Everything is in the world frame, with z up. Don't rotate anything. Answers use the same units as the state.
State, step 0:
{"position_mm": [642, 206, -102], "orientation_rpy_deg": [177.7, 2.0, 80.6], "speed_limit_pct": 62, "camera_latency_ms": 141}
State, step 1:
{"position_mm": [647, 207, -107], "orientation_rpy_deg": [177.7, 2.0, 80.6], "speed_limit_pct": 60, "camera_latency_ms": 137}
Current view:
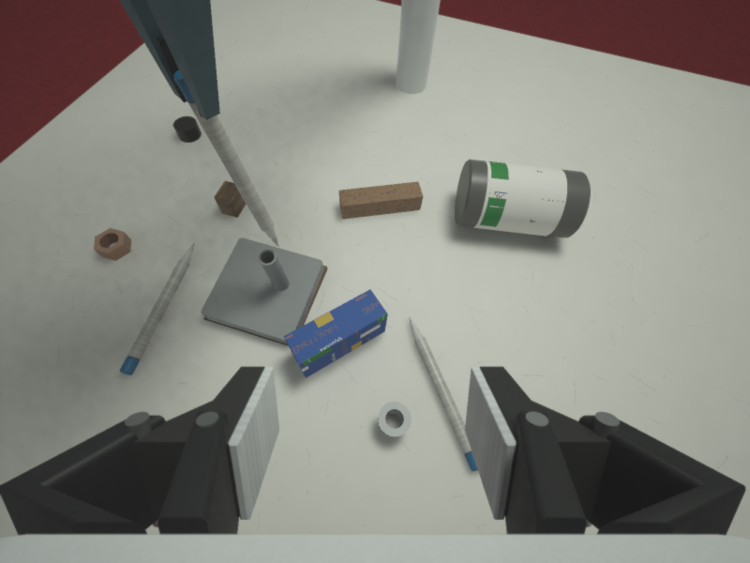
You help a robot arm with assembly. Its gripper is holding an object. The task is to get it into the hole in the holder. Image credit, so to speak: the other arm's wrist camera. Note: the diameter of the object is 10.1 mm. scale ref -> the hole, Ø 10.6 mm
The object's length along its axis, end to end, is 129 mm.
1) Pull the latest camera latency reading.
137 ms
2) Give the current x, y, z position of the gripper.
[647, 207, -107]
